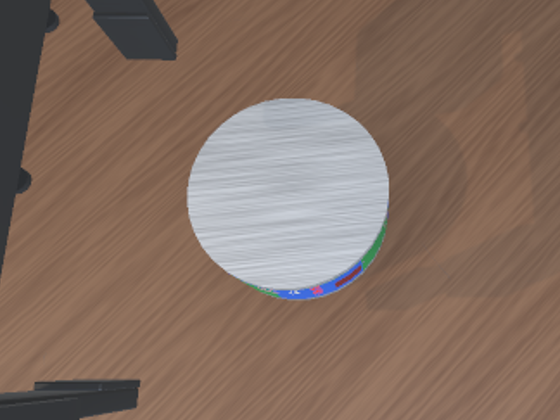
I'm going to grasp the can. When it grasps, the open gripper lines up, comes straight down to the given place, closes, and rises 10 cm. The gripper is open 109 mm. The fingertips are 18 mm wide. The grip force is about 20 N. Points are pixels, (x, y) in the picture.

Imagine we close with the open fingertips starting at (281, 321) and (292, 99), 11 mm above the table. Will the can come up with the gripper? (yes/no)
yes
